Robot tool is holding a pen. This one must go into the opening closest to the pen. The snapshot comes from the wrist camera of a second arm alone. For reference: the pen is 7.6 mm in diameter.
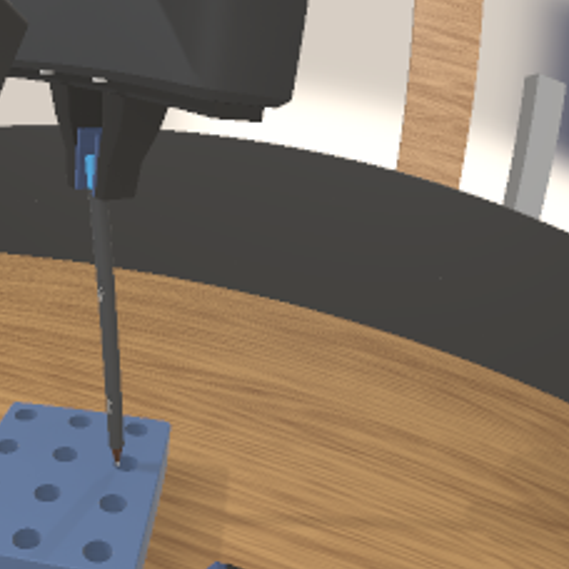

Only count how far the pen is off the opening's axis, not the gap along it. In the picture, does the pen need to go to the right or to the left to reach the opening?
It needs to go to the right.
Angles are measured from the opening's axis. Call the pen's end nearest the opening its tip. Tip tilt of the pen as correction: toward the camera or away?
As correction, the tip should be tilted 5° away from the camera.
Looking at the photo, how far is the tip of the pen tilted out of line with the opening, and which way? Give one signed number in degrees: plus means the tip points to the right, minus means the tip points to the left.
5°
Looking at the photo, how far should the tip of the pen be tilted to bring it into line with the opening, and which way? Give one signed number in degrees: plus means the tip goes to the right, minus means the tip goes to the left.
-5°
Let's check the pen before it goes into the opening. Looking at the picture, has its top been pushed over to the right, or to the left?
Left
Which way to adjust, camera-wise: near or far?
Far.
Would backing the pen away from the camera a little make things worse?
No
